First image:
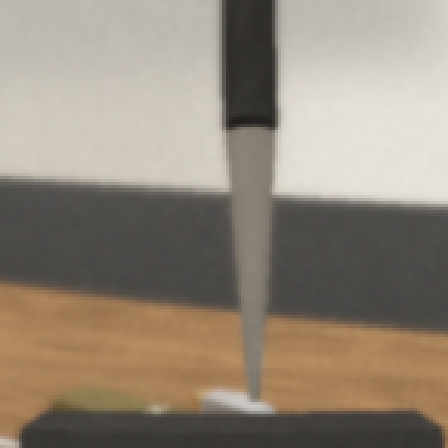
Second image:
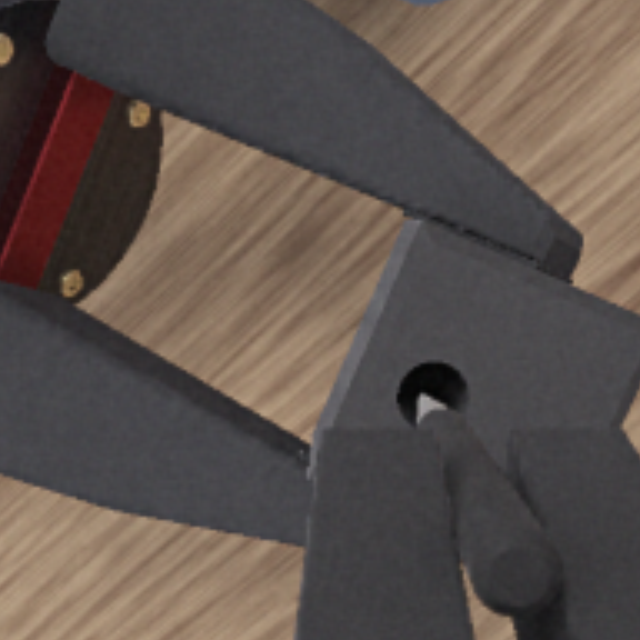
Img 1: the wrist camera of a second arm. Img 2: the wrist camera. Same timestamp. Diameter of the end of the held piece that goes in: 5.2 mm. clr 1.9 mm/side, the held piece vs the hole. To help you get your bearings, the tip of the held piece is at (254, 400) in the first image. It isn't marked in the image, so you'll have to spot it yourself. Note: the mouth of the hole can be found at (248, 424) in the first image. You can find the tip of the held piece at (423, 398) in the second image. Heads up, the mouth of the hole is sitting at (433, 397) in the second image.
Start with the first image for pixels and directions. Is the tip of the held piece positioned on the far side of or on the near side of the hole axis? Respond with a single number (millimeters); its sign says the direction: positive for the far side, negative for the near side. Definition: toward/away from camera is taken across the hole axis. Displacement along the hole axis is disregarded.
-1.3

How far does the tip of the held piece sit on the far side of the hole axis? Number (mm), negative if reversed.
-1.3

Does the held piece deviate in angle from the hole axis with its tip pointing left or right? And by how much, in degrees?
0 deg
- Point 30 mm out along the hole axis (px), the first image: (247, 120)
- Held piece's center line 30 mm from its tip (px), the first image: (250, 96)
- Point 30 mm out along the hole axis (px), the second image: (457, 440)
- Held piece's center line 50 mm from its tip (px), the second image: (467, 482)
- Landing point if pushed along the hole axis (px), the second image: (422, 396)
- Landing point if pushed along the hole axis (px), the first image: (254, 422)

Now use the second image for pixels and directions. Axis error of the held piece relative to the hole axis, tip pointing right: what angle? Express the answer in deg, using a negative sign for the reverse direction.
0
